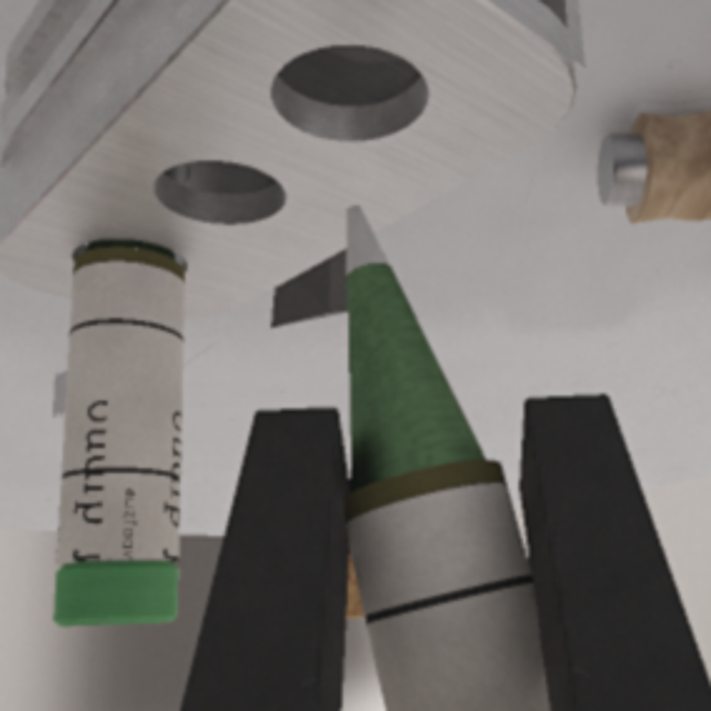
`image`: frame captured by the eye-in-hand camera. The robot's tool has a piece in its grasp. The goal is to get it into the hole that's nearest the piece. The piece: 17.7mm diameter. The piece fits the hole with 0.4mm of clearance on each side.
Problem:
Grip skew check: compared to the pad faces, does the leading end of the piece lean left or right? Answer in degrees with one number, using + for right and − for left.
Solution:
-11

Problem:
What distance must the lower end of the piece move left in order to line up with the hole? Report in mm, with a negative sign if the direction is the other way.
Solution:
0.1

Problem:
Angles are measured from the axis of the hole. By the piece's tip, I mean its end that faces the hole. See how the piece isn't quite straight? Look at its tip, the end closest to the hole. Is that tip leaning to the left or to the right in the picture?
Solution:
Left

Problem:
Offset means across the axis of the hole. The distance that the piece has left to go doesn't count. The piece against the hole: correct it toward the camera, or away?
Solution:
toward the camera

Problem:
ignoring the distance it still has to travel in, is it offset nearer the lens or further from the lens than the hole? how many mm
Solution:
further from the lens, 2.4 mm
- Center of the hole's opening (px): (350, 97)
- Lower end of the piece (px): (353, 209)
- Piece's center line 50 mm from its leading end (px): (459, 641)
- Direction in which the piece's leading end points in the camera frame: [-0.23, -0.94, 0.24]
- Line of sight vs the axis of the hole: 55°
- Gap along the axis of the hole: 13.0 mm
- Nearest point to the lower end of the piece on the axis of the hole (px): (353, 198)
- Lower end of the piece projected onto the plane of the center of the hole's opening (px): (351, 109)
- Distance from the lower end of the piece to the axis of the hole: 2.4 mm
